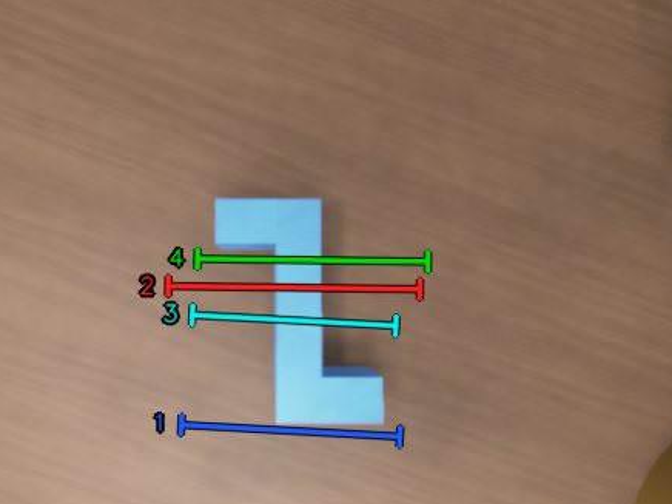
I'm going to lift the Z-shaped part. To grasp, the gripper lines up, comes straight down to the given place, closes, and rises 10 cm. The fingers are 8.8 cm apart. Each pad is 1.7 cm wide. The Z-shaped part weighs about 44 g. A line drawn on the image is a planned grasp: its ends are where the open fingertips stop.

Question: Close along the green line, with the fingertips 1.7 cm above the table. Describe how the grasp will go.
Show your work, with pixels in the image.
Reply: Open fingertips: (197, 258) and (427, 261)
Way in: clear.
The fingers overlap it by 0.7 cm from their tips.
Width at the pads: 3.8 cm
Once gripped, the pads press on it about 5° from head-on.
Weight: about 44 g
Center of mass: (296, 309), 2.3 cm horizontally from the middle of where it's gripped
The pads can hold that.
Answer: It's held firmly, and lifts cleanly.
